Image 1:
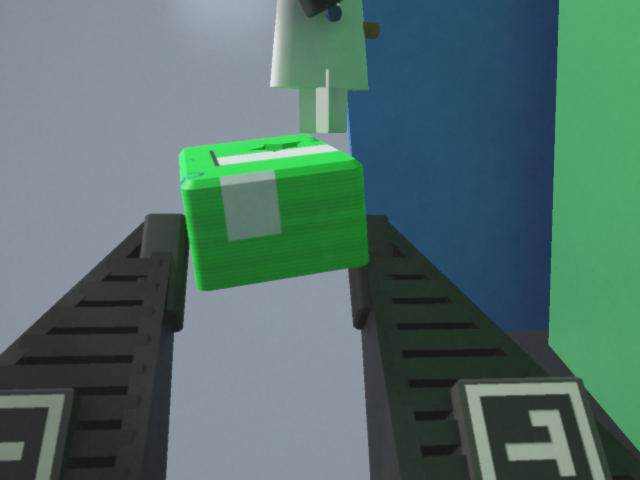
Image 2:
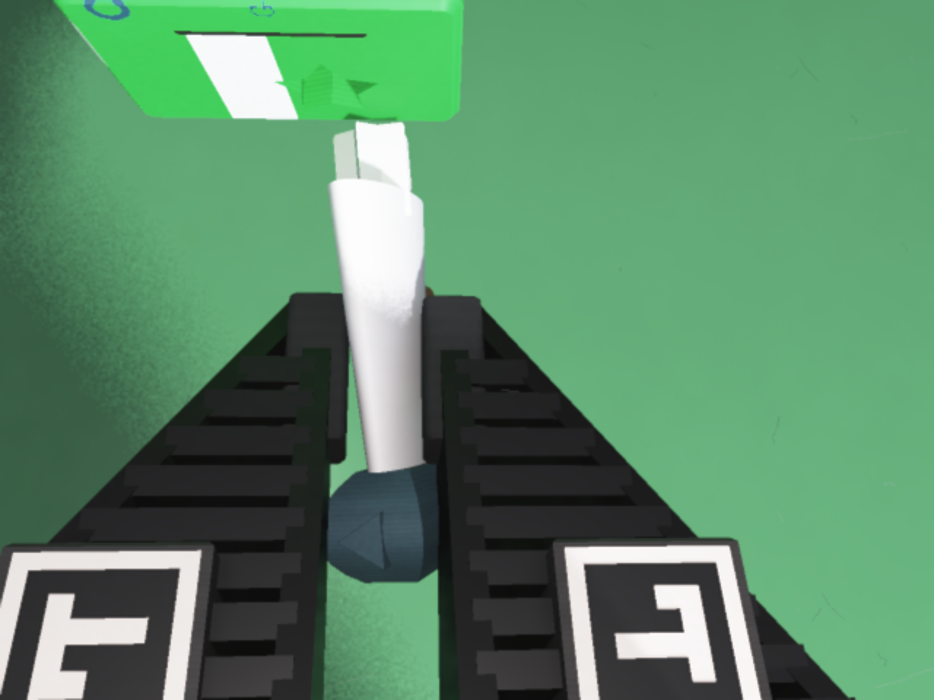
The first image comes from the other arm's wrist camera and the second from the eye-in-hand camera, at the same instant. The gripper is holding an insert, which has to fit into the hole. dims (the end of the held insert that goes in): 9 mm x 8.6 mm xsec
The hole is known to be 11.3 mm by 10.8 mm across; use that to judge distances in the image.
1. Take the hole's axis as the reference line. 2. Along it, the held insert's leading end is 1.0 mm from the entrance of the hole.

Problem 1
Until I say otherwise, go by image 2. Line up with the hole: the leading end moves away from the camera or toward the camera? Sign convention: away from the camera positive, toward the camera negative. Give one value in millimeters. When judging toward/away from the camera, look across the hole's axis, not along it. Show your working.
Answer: Image 2: leading end at [373, 131], hole at [328, 90]
Image 1: leading end at [321, 132], hole at [279, 146]
Let g be the gap along the axis, d the offset away from image 2's camera, and s the offset to the right in image 2
s ≈ 5.2 mm
In image 2 it looks 4.3 mm out along the axis: 0.91 g + 0.43 d - 0.01 s = 4.3
In image 1 it looks 8.0 mm across the axis (right is positive): 1.0 d - 0.04 s = 8.0
Solving: g = 0.9 mm, d = 8.2 mm
Final answer: -8.2

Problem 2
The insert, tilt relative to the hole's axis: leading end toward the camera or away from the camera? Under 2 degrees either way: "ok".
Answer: Toward

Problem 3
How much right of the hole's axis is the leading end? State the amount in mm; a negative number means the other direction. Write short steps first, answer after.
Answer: Leading end at [373, 131], hole at [328, 90]
Gap along the axis ≈ 1.0 mm
Pushed straight in, it lands at [373, 123]
Its miss has a component of 45.7 px right
Scale that way ≈ 8.87 px/mm
Offset = 45.7 / 8.87 = 5.2 mm
Final answer: 5.2

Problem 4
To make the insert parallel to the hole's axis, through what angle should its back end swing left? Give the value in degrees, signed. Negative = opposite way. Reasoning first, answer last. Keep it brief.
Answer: Leading end at [373, 131]
50 mm back along its center line: [407, 554]
If it were straight, that would be at [363, 563]
The difference has a component of 45.4 px right
At about 8.87 px/mm, that's 45.4 / 8.87 = 5.1 mm
Its back end leans asin(5.1 / 50) = 6° that way, so its leading end points left
Final answer: 6

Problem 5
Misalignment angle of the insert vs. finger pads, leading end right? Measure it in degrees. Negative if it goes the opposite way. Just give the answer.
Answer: -5

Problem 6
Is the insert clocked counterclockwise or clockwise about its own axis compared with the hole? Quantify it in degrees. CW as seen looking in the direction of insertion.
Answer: Counterclockwise, 20 degrees
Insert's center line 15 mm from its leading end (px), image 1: [321, 48]
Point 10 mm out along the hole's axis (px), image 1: [273, 88]
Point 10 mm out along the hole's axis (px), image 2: [325, 178]
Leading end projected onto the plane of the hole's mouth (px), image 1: [321, 138]

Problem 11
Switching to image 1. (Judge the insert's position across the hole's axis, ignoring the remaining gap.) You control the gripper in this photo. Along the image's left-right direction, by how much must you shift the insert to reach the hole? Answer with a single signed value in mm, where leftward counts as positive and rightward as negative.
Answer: +7.8 mm
